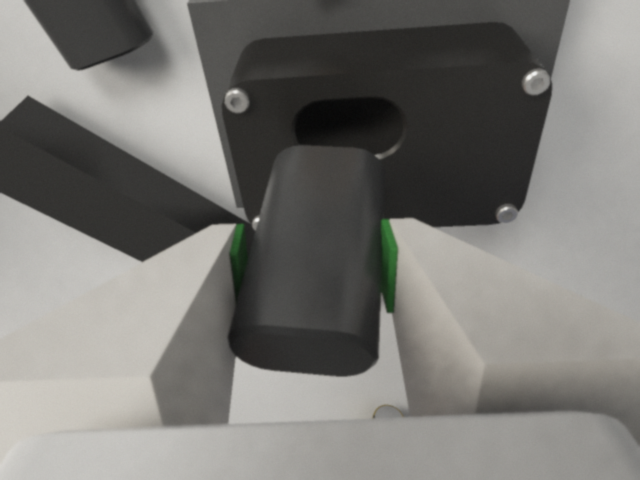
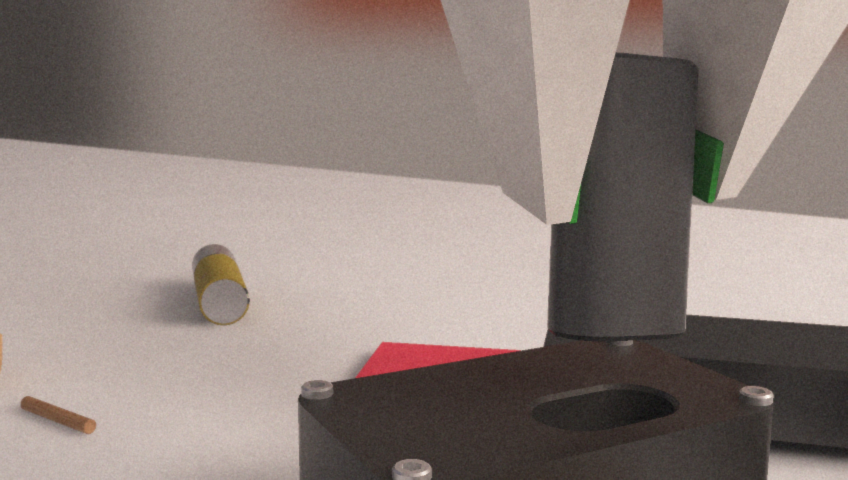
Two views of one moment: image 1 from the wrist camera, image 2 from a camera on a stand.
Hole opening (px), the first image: [348, 131]
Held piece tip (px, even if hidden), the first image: [329, 169]
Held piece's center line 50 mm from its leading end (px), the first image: [306, 320]
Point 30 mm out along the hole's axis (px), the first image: [350, 190]
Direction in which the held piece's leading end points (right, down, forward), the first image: [0.11, -0.75, 0.66]
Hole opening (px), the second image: [603, 405]
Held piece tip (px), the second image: [616, 334]
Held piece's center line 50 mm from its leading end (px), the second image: [626, 100]
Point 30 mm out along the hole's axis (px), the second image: [609, 267]
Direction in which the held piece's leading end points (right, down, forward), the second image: [-0.03, 1.00, 0.06]
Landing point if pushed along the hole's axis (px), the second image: [613, 394]
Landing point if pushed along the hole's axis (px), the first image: [329, 144]
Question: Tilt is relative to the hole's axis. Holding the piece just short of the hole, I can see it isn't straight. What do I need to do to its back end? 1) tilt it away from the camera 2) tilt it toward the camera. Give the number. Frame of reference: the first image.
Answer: 2
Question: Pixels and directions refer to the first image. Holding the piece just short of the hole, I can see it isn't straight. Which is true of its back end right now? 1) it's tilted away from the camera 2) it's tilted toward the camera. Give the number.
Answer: 1
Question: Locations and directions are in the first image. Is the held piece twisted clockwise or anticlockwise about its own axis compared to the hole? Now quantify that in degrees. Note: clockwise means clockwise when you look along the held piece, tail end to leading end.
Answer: Clockwise, 3 deg
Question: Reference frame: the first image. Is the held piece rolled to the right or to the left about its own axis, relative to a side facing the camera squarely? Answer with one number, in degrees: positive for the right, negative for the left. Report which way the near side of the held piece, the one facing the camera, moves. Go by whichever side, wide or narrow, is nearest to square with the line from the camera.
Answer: -7
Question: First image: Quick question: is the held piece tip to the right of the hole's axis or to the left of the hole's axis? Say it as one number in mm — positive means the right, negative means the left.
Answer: -5.7
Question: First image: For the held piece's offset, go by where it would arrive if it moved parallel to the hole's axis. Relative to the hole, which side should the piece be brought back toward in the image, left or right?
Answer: Right
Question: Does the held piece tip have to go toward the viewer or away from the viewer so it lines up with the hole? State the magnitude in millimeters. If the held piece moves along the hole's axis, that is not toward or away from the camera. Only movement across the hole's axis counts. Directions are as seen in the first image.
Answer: Toward, 4.5 mm
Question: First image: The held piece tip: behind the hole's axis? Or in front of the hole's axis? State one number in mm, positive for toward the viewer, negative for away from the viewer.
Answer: -4.5
